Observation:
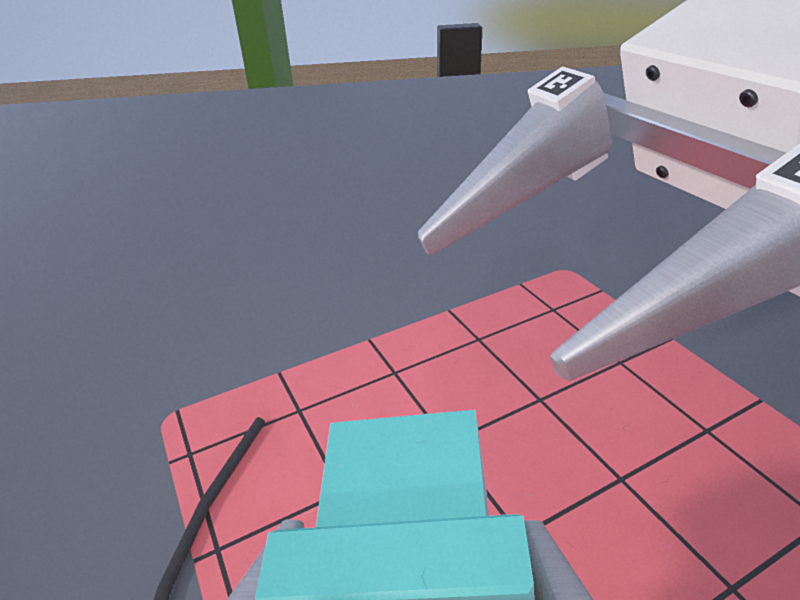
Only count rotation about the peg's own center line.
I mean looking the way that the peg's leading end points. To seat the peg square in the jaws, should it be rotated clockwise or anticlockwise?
Clockwise
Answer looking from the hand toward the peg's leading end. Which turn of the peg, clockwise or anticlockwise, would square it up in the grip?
Clockwise
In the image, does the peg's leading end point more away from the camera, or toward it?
Away
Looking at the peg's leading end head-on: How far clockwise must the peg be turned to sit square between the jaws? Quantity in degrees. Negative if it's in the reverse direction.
-8
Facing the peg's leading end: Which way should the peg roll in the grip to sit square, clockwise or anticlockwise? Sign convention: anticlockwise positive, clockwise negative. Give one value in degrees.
+8
